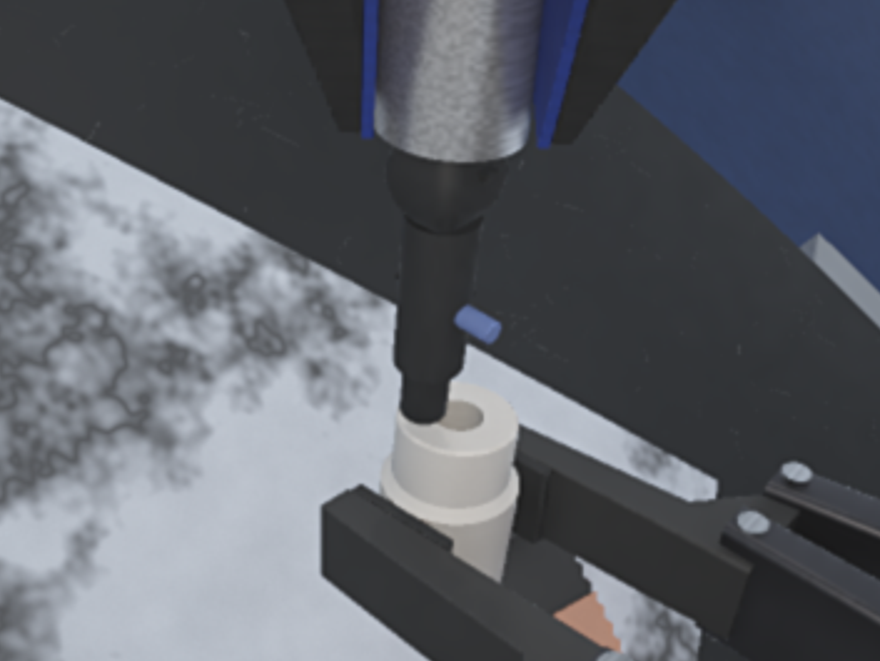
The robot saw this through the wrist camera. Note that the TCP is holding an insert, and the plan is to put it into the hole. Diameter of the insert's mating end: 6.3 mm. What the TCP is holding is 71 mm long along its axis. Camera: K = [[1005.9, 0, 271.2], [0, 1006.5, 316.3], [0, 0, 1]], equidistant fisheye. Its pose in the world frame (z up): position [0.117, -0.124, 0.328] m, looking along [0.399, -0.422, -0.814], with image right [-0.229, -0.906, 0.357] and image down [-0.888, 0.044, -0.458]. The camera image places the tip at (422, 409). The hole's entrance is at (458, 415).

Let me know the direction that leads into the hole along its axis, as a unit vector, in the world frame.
[-0.56, -0.18, -0.81]

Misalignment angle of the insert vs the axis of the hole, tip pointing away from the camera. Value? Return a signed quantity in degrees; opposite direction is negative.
6

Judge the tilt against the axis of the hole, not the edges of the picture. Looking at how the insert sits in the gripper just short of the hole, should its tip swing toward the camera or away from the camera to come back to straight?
Its tip should swing 6° toward the camera.

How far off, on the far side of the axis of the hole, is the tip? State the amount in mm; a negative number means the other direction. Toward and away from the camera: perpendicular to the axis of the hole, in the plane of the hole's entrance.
-4.3

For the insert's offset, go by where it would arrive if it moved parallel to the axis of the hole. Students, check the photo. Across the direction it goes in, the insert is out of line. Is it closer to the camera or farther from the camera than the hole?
Closer

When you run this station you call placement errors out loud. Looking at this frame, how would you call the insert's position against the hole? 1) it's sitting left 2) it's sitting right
1

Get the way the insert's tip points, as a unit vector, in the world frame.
[-0.47, -0.23, -0.85]

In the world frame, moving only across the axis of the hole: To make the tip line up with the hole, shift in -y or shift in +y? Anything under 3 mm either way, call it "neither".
-y

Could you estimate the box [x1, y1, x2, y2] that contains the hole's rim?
[431, 399, 484, 431]

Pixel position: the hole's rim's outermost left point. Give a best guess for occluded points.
(431, 412)

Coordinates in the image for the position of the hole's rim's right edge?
(484, 418)

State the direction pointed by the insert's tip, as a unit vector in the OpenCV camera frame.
[0.01, 0.80, 0.60]

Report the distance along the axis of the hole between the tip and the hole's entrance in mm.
3.3 mm

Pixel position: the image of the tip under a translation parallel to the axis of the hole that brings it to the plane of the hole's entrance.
(420, 430)

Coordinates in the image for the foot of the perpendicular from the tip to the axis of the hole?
(460, 395)
